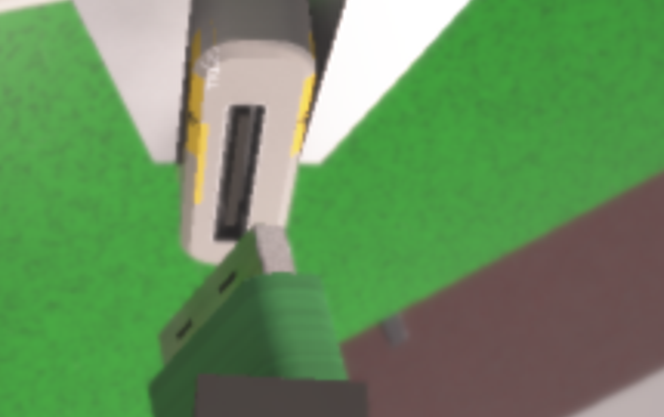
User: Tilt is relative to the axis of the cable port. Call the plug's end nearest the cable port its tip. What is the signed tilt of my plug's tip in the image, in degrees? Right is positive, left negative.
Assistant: -8°
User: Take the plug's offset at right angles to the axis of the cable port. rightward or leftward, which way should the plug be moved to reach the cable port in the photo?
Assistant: rightward
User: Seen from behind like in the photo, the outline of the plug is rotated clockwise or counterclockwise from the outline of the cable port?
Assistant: clockwise
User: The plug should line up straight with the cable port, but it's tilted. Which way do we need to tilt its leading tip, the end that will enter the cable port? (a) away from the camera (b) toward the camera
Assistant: a
